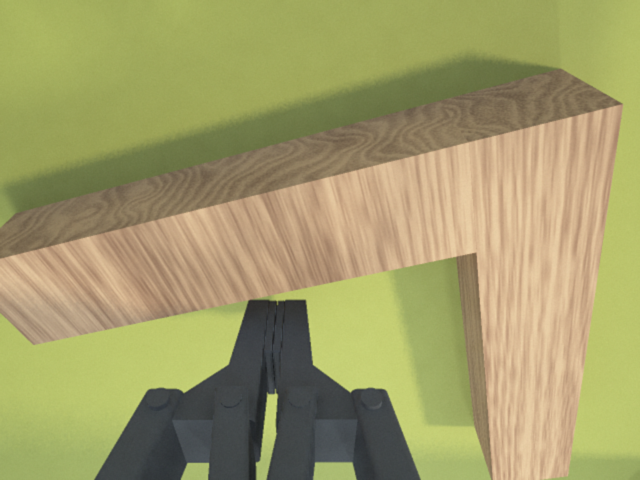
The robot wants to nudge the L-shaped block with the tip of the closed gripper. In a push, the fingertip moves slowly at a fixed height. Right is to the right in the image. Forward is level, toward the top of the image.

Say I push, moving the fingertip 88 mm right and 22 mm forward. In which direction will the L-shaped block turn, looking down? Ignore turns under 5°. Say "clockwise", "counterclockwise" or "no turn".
no turn

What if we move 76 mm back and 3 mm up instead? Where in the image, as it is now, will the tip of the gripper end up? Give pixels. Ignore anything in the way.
(289, 465)
